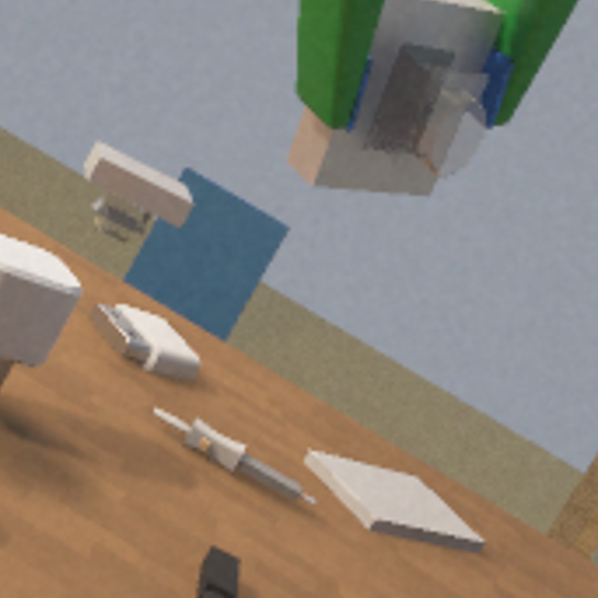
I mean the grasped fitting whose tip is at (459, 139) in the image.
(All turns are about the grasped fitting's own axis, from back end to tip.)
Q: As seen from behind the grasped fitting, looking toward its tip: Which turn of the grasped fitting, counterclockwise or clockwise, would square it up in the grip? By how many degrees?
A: clockwise, 7°

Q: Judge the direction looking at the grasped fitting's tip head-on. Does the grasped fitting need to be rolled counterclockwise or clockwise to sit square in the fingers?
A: counterclockwise
